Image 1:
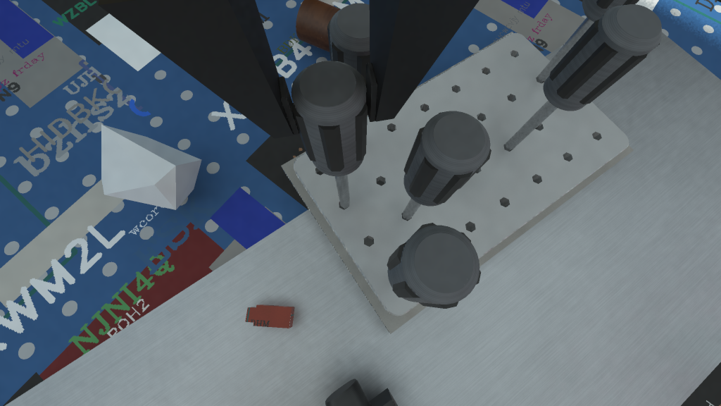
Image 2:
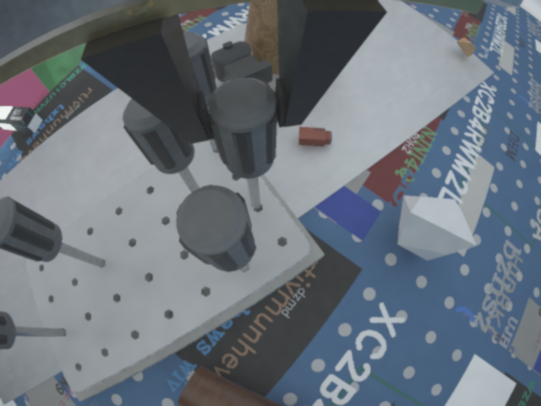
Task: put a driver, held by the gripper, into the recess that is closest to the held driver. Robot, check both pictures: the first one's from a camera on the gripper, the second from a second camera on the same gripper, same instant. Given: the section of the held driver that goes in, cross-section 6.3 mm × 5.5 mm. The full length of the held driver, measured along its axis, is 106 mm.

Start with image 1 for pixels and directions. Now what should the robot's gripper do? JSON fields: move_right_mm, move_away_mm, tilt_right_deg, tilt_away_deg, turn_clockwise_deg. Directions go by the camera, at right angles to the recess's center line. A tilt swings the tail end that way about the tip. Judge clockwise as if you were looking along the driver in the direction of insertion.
{"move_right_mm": -1.0, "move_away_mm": 0.8, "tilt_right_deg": 1, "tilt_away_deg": -2, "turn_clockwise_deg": -11}
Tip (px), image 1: [345, 204]
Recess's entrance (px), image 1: [343, 204]
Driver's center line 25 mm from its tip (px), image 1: [343, 188]
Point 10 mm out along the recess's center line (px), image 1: [343, 199]
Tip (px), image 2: [256, 204]
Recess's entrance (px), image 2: [258, 207]
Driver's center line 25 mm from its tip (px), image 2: [254, 190]
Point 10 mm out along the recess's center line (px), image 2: [257, 202]
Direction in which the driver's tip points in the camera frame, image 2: [0.00, 0.33, 0.94]
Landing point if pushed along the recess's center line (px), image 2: [256, 206]
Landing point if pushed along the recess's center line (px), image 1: [345, 205]
